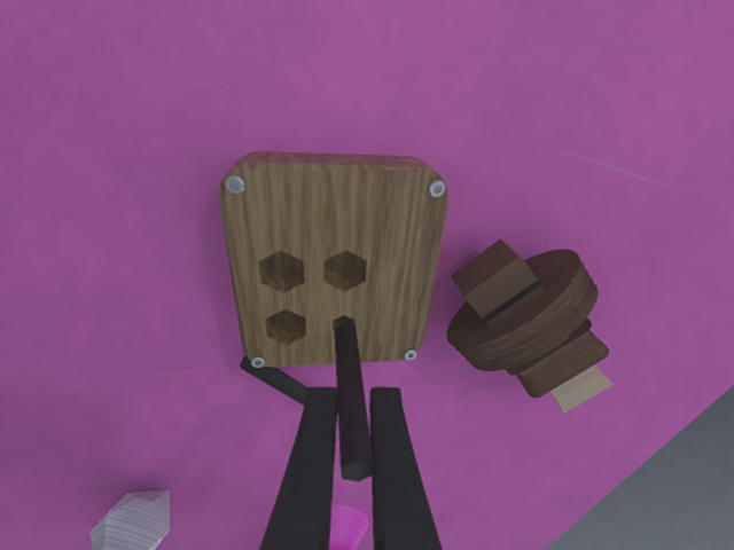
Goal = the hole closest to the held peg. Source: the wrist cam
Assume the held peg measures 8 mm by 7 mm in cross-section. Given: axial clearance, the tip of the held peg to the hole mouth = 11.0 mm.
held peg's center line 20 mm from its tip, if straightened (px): (351, 379)
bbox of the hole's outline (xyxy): [332, 315, 355, 335]
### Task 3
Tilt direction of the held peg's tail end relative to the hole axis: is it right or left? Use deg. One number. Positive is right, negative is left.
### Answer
-1
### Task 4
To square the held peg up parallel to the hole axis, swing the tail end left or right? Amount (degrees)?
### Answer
1° right
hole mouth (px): (343, 325)
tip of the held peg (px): (345, 331)
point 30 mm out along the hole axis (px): (351, 391)
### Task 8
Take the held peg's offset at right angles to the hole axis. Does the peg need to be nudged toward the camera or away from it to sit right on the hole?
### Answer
Away from it
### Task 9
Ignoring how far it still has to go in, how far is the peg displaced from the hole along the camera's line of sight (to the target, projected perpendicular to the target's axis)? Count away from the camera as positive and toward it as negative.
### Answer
-6.2 mm
